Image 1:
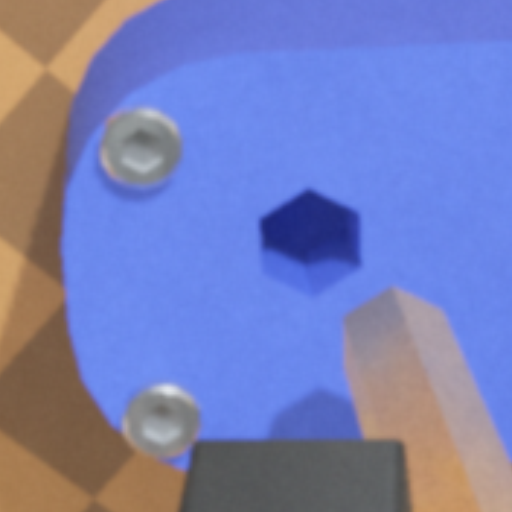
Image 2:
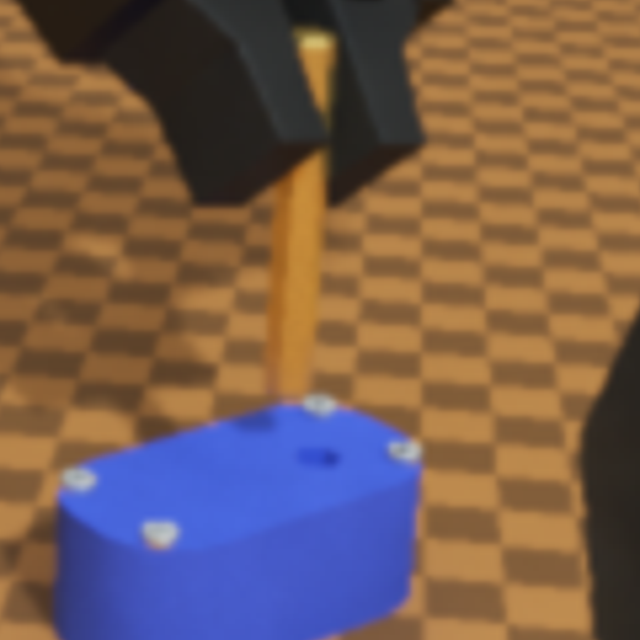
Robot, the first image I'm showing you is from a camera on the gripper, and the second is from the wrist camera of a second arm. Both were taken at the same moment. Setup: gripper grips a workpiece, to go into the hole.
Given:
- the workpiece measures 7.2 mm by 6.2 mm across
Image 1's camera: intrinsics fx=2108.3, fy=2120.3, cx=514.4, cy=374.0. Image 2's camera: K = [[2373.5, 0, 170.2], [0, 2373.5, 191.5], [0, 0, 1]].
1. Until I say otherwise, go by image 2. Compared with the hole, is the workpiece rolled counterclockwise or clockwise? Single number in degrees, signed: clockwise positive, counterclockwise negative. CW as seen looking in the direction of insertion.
0
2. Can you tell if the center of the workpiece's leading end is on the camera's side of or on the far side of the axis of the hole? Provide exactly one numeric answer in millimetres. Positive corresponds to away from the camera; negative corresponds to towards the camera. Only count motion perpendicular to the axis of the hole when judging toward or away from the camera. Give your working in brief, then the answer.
Image 2: leading end at (286, 391), hole at (316, 457)
Image 1: leading end at (392, 337), hole at (310, 243)
Let g be the gap along the axis, d the offset away from image 2's camera, and s the offset to the right in image 2
s ≈ -4.9 mm
In image 2 it looks 9.1 mm out along the axis: 0.9 g + 0.44 d = 9.1
In image 1 it looks 3.3 mm across the axis (right is positive): -0.83 d - 0.56 s = 3.3
Solving: g = 10.4 mm, d = -0.7 mm
Answer: -0.7
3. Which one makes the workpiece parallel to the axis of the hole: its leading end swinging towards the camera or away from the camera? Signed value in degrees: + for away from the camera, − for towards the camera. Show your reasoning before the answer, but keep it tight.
If it were straight, the workpiece would be seen about 66° from end-on
It's seen about 65° from end-on
Its rear end leans 66 - 65 = 1° towards the camera, so its leading end points away from the camera
Answer: -1
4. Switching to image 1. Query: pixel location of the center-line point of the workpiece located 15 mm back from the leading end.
(427, 433)
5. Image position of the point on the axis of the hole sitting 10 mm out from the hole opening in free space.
(325, 295)
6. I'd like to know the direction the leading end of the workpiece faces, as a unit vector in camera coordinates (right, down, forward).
[-0.18, -0.37, 0.91]
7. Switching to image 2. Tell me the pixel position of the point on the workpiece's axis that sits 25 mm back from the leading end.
(297, 230)
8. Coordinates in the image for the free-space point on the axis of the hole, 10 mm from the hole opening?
(321, 395)
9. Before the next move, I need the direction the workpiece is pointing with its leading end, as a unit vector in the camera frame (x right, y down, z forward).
[-0.04, 0.94, 0.34]
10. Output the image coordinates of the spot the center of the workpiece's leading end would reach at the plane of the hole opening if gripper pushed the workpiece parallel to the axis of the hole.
(282, 456)
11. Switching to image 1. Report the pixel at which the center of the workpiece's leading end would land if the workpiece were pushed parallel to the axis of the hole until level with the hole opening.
(372, 281)
